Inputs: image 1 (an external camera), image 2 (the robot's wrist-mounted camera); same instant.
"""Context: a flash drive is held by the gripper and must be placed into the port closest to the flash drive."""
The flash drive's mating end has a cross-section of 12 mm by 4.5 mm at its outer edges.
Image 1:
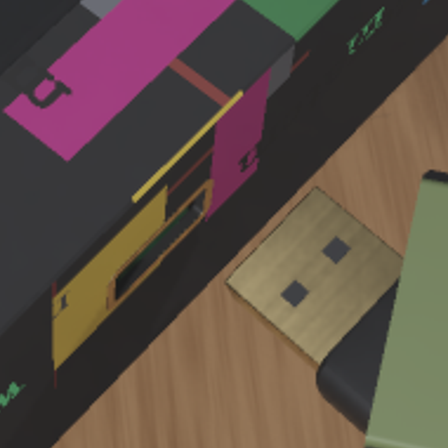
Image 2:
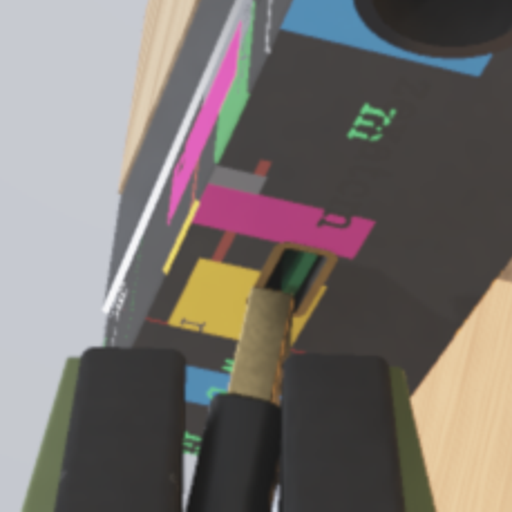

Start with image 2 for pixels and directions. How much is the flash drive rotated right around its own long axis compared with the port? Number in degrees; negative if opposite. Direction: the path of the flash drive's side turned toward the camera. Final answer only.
-14.5
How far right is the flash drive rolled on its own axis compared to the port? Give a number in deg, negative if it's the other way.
-14.5
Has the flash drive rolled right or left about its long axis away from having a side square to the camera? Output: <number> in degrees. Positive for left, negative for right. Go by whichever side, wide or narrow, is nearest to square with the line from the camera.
4.5
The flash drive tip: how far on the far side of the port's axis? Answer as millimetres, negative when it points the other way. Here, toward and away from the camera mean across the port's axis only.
-6.2
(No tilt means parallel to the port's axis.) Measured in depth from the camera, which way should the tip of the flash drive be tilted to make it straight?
Away from the camera
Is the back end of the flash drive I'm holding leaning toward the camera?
No.
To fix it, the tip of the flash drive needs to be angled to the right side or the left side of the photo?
It needs to be angled to the left side.
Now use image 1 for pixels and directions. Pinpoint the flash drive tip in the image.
(273, 241)
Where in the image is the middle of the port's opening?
(160, 244)
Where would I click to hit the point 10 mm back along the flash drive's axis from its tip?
(355, 311)
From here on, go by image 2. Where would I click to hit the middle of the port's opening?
(290, 280)
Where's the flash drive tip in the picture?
(271, 316)
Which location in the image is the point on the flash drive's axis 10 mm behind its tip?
(252, 406)
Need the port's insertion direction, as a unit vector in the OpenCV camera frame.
[0.08, -0.69, 0.72]
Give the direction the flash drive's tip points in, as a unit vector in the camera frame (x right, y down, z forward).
[0.21, -0.73, 0.65]
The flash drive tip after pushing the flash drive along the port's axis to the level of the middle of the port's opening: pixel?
(276, 247)
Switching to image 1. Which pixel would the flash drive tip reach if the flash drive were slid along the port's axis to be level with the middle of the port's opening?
(202, 186)
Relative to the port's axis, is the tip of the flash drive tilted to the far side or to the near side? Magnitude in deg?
8.0° to the far side
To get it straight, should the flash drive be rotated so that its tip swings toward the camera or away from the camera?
Toward the camera
